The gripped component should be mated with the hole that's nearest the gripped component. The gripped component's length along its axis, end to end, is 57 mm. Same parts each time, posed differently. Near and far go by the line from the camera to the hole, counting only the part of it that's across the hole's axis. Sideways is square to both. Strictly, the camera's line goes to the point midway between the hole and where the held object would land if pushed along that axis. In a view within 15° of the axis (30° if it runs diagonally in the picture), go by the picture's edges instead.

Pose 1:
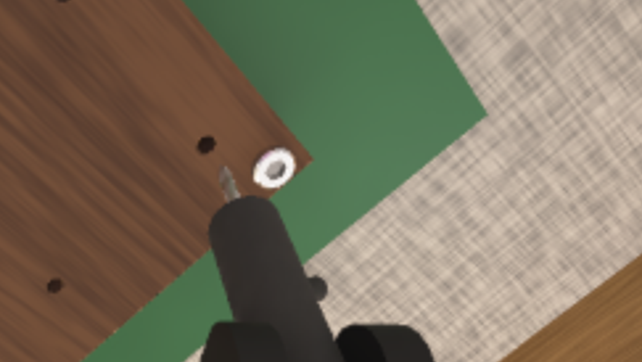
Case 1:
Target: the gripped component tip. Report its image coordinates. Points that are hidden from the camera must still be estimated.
(220, 165)
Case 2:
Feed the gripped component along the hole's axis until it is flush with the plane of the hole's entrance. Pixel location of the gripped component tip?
(205, 145)
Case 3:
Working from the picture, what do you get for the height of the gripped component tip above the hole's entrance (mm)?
7.6 mm

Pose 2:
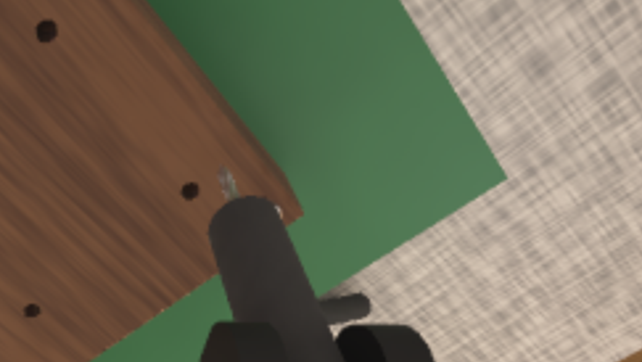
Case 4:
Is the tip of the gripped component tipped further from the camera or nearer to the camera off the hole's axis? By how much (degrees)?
0°
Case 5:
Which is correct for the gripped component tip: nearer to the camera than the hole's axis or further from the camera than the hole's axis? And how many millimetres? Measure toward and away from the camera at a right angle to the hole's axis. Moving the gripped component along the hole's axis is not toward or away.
nearer, 2.5 mm
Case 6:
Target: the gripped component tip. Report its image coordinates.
(220, 165)
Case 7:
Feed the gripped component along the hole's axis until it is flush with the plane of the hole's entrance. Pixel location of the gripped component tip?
(220, 164)
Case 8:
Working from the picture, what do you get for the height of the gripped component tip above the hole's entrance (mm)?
0.2 mm
